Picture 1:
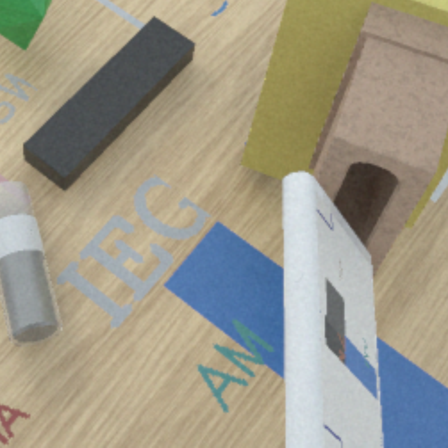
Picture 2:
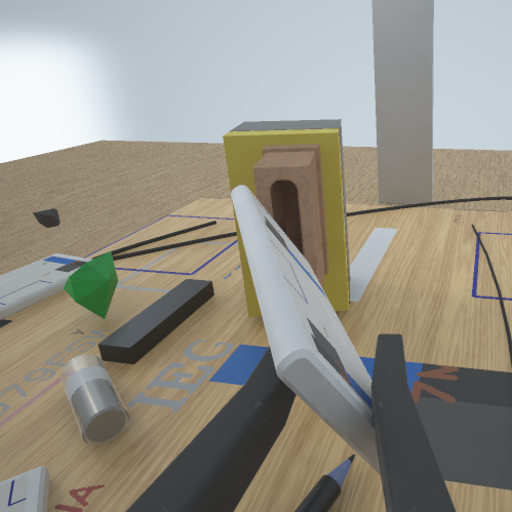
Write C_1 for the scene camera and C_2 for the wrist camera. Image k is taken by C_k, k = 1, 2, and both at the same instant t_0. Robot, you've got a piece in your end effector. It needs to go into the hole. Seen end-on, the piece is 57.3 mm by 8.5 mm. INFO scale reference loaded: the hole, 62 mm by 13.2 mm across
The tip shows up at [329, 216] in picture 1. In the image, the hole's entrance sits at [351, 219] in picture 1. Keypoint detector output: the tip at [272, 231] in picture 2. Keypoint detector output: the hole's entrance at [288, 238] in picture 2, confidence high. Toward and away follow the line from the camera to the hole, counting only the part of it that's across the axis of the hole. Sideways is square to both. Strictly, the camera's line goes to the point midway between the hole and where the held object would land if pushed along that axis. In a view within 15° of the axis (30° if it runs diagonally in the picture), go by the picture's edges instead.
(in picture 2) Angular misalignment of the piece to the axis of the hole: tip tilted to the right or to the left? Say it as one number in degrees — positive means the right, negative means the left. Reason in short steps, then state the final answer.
Tip at [272, 231]
50 mm back along its center line: [290, 274]
If it were straight, that would be at [250, 278]
The difference has a component of 36.1 px to the right
At about 2.58 px/mm, that's 36.1 / 2.58 = 14.0 mm
Its rear end leans asin(14.0 / 50) = 16° that way, so its tip points to the left
=> -16
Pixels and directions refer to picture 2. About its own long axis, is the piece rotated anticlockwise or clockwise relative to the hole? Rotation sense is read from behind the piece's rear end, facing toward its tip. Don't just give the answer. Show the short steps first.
Across its tip, its midline runs from [267, 234] to [277, 227]
Matched to the hole, that would run from [266, 232] to [278, 230]
So it's rolled about 29° anticlockwise
=> anticlockwise
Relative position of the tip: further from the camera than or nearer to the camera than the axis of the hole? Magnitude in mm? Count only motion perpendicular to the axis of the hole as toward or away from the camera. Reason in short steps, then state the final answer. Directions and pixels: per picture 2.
Picture 2: tip at [272, 231], hole at [288, 238]
Picture 1: tip at [329, 216], hole at [351, 219]
Let g be the gap along the axis, d the offset away from picture 2's camera, and s the offset to the right in picture 2
s ≈ -8.8 mm
In picture 2 it looks -1.1 mm out along the axis: 0.41 g + 0.91 d + 0.04 s = -1.1
In picture 1 it looks 1.2 mm out along the axis: 0.87 g + 0.43 d + 0.25 s = 1.2
Solving: g = 5.6 mm, d = -3.3 mm
=> 3.3 mm nearer
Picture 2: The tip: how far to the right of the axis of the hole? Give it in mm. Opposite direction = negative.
-8.8
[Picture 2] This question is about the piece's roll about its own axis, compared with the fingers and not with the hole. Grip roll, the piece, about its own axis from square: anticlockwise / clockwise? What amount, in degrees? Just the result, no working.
29 degrees anticlockwise
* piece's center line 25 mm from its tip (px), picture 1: [332, 301]
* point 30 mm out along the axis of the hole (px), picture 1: [323, 311]
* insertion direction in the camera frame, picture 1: [0.40, -0.73, 0.55]
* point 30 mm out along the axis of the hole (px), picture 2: [279, 264]
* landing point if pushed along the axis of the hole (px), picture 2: [274, 227]
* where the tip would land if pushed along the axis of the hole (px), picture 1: [334, 200]
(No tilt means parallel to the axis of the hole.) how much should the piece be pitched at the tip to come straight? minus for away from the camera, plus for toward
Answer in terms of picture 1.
-2°
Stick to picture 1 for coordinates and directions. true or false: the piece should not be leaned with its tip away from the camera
false
